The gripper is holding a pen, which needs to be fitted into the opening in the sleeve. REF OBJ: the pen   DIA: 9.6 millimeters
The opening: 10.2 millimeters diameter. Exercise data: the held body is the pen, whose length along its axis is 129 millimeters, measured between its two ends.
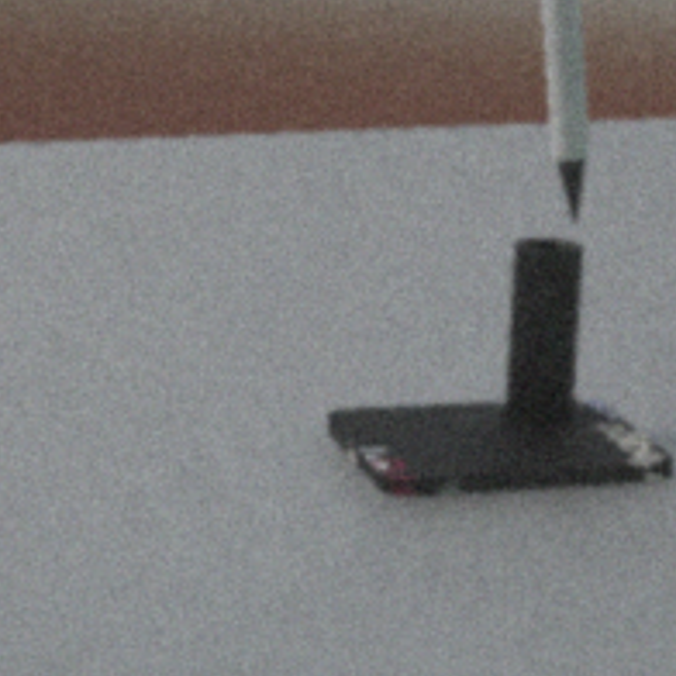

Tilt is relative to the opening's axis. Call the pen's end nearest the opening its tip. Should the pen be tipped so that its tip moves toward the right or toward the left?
Its tip should move toward the left.
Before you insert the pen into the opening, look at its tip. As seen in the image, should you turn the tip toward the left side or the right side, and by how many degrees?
The left side, 7 degrees
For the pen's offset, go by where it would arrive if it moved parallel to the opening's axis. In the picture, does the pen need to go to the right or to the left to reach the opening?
It needs to go to the left.
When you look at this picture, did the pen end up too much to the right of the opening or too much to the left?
right
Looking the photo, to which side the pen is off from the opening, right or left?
Right
